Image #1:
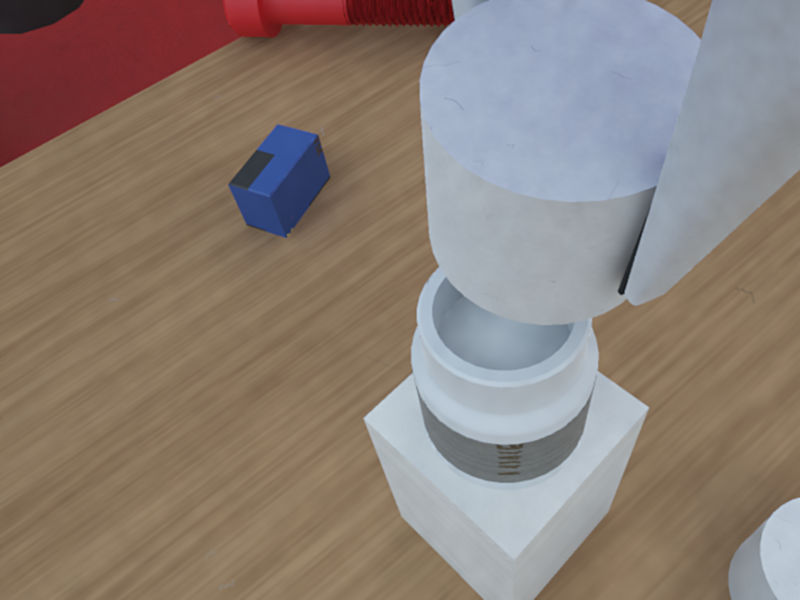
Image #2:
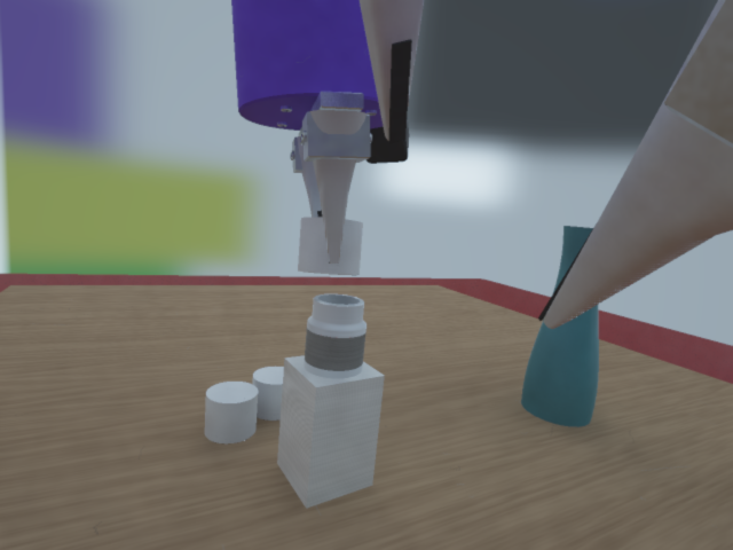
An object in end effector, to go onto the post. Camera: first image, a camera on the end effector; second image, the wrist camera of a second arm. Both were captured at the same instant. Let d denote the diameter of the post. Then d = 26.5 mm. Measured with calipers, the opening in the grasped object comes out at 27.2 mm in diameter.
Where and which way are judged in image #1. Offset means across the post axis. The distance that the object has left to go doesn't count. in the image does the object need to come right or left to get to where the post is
left
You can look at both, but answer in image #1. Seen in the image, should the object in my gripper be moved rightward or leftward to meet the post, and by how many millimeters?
Leftward, 5.1 mm
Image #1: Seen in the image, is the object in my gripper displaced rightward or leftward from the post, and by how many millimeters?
Rightward, 5.1 mm
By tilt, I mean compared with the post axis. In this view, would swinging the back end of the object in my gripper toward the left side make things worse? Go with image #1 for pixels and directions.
No
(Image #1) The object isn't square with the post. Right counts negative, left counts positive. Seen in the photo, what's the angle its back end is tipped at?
-3°
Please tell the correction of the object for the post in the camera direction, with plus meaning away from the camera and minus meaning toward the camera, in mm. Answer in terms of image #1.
-4.7 mm
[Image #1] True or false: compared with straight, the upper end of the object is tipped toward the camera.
True
